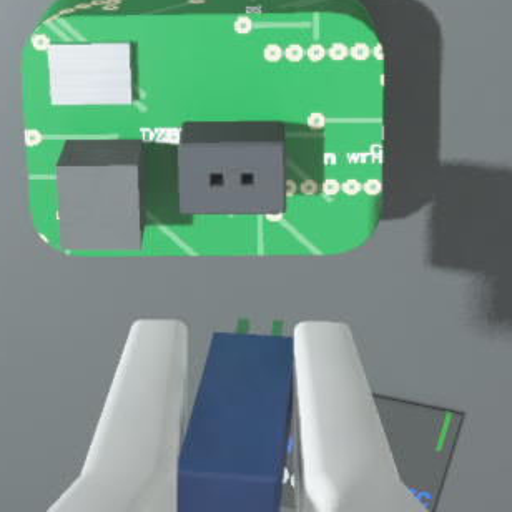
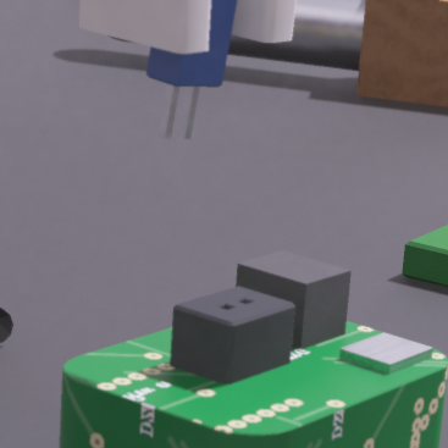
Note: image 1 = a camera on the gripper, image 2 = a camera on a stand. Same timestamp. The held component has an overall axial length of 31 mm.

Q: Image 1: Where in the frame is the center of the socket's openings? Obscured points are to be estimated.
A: (232, 180)
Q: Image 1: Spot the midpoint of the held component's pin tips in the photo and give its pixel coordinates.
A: (261, 324)
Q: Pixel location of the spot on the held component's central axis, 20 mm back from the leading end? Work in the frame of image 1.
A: (240, 429)
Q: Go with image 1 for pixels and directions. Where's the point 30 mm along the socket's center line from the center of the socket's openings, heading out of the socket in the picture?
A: (229, 308)
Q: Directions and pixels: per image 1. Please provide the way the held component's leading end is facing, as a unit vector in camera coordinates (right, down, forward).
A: [0.13, -0.21, 0.97]
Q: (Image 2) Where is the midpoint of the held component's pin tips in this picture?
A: (174, 138)
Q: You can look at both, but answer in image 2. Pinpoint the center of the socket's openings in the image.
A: (235, 303)
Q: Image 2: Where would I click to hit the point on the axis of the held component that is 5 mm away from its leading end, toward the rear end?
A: (181, 95)
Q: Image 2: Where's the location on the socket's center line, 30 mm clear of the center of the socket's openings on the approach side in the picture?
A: (254, 48)
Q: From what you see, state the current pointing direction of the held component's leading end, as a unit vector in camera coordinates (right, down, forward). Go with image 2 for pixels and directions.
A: [-0.23, 0.93, 0.28]
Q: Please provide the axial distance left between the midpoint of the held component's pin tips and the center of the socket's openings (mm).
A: 18.3
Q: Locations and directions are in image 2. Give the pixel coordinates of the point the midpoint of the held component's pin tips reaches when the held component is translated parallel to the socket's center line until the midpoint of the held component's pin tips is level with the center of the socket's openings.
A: (164, 291)
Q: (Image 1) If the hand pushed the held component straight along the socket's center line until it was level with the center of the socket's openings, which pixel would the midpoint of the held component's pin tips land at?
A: (258, 244)
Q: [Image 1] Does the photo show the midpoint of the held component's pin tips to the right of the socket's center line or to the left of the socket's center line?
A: Right
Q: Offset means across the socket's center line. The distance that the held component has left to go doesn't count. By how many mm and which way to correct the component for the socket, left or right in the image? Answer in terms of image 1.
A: 3.0 mm left
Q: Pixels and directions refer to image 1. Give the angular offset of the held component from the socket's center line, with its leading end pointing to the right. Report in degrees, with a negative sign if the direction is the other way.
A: 6
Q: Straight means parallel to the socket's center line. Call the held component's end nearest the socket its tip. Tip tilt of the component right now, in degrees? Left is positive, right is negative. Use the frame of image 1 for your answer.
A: -6°
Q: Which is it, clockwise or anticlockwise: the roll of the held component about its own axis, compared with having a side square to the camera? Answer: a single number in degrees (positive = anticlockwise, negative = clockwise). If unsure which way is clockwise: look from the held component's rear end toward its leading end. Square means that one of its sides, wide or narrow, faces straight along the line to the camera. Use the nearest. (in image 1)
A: 10
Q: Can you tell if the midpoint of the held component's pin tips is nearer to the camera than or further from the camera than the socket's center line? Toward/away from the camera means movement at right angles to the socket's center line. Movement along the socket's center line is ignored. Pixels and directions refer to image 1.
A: Further
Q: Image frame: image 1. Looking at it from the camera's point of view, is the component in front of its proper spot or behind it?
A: behind
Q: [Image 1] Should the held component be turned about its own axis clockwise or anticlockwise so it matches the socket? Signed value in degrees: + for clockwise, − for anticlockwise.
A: -1
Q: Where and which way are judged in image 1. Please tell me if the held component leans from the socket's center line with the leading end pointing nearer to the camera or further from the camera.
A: Further
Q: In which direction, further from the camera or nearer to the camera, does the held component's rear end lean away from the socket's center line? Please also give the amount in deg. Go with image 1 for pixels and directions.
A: 3 degrees nearer
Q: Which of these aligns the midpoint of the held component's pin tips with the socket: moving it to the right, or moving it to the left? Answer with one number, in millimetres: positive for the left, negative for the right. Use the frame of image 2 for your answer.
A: -8.2
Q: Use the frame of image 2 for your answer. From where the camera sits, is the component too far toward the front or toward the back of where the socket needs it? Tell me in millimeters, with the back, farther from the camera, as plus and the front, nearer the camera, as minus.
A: +2.7 mm
